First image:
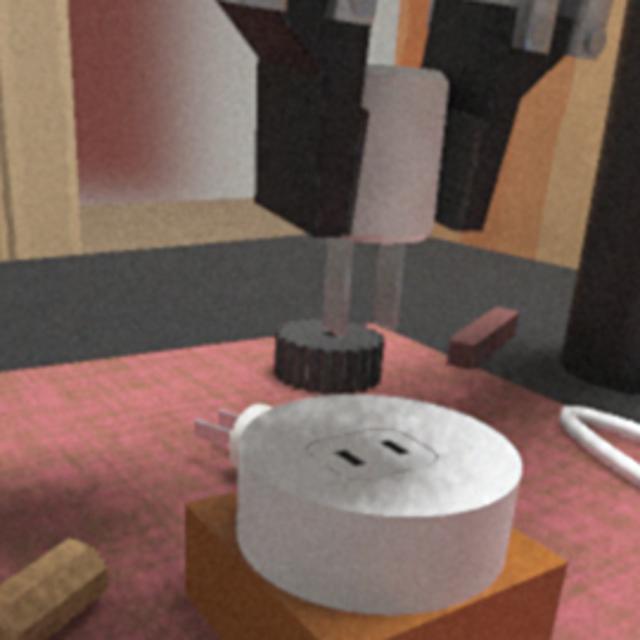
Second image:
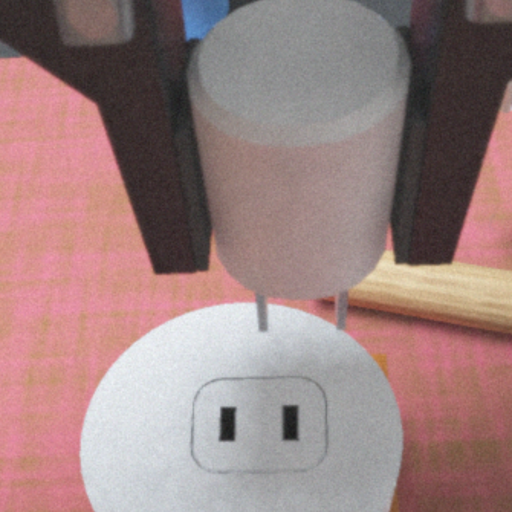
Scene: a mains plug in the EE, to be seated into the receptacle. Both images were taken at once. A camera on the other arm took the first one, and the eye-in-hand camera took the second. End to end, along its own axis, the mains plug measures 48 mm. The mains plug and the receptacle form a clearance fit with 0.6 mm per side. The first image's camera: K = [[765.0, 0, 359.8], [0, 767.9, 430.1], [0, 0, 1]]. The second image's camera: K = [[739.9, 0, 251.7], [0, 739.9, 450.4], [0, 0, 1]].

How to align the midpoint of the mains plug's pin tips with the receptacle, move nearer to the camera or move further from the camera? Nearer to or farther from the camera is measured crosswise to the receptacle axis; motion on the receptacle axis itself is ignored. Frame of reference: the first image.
further
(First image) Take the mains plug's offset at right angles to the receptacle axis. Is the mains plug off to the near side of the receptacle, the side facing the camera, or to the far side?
near
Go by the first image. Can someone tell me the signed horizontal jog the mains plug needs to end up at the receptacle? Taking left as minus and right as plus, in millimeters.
+5.1 mm
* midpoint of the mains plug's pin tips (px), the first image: (360, 329)
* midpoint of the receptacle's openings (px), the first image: (372, 452)
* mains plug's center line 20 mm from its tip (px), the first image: (368, 227)
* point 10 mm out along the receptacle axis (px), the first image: (376, 411)
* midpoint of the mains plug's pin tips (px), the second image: (301, 316)
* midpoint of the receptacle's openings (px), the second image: (259, 423)
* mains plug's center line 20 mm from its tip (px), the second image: (300, 233)
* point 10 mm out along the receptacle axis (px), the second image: (255, 397)
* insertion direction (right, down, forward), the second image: [0.07, 0.45, 0.89]
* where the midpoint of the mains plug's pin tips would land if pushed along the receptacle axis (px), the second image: (303, 408)
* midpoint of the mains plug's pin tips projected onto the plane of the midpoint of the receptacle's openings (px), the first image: (348, 465)
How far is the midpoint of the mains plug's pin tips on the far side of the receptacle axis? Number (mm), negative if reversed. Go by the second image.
2.6
